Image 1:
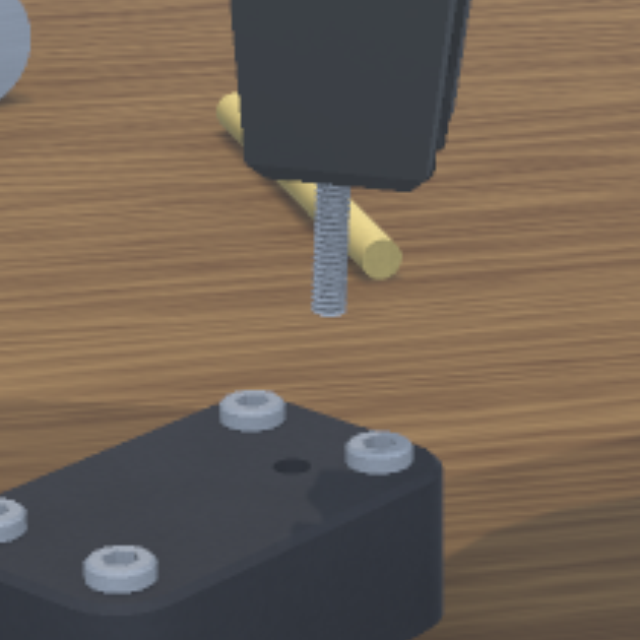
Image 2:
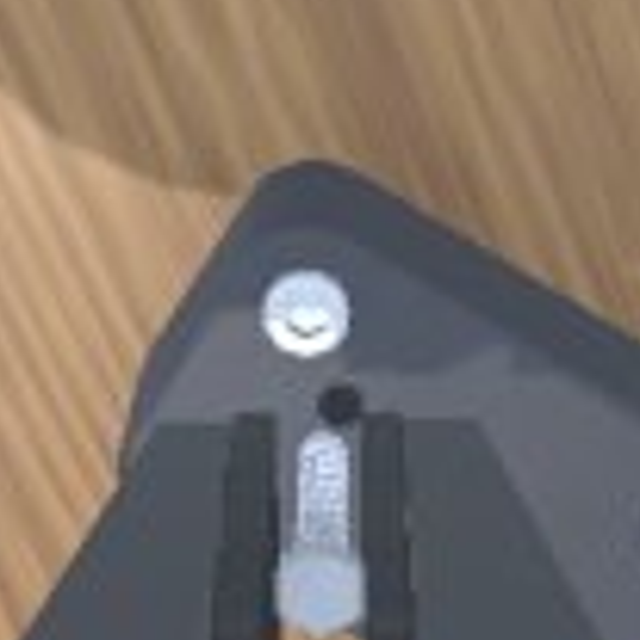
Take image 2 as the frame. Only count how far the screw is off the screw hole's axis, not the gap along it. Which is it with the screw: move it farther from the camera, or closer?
Move it farther from the camera, 3 mm.
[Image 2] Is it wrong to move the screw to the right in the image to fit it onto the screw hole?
No
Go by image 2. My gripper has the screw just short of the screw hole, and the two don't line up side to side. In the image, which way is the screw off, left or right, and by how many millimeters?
Left, 1 mm
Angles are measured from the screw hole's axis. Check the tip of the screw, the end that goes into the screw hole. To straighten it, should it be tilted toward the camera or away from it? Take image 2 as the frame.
Toward the camera
